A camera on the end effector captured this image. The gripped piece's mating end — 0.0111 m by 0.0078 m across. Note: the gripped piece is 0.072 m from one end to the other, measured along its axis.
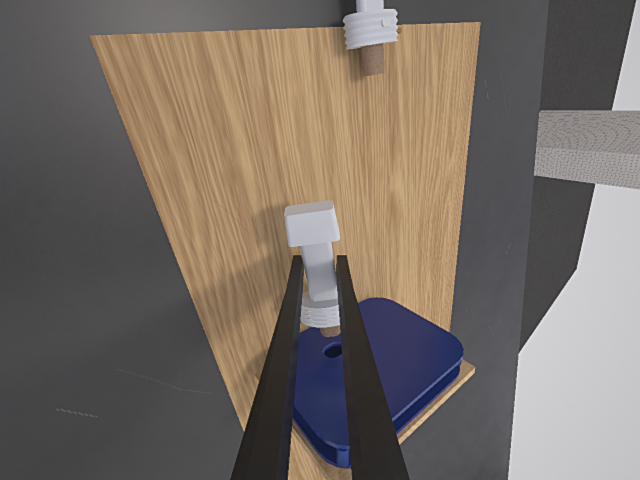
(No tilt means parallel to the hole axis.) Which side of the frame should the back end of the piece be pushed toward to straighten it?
Right

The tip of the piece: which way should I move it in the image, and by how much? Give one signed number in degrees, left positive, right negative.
7°

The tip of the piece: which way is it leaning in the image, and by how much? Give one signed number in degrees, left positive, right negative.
-7°

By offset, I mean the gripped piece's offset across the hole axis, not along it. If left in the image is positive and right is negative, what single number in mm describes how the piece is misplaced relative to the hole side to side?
+2 mm

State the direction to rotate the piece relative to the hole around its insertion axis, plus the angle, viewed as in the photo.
counterclockwise, 38°

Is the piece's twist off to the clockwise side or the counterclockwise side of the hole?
clockwise

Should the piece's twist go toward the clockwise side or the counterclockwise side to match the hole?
counterclockwise

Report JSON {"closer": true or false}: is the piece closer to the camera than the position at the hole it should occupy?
{"closer": false}

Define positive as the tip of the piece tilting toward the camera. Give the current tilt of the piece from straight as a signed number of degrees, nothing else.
-7

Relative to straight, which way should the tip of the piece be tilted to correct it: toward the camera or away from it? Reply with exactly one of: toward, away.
toward
